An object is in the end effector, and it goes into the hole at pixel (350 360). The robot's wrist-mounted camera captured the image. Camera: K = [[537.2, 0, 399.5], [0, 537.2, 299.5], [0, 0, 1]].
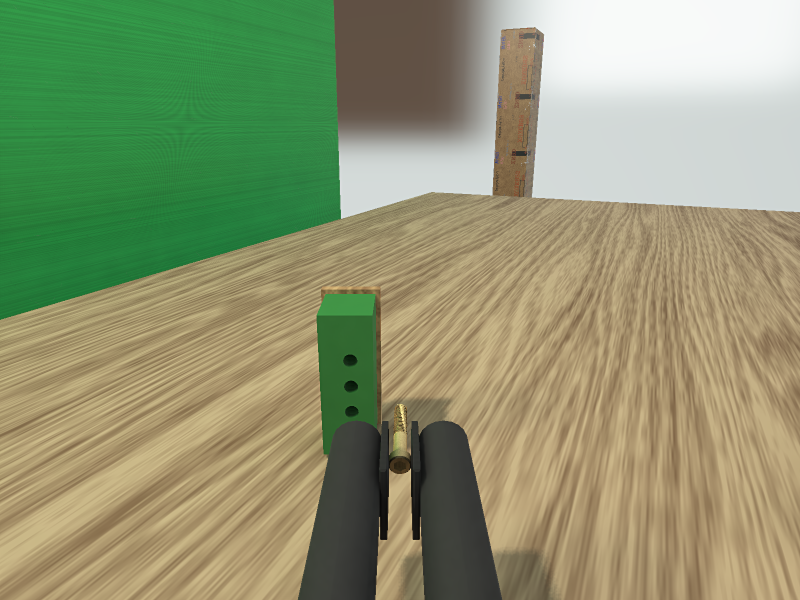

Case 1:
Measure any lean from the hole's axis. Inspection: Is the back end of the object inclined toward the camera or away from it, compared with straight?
The back end is inclined 6° away from the camera.
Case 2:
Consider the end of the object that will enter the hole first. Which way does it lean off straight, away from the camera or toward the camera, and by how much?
Toward the camera, 6°
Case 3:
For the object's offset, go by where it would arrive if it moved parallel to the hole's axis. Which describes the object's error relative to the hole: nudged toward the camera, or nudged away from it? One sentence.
It's nudged toward the camera.
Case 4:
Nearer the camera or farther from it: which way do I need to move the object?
Farther from it.
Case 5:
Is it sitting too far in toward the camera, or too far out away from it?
Too far in toward the camera
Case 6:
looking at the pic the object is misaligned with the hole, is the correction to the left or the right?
to the left
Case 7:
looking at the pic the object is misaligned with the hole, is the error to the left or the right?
to the right
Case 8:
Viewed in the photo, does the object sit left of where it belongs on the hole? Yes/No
No
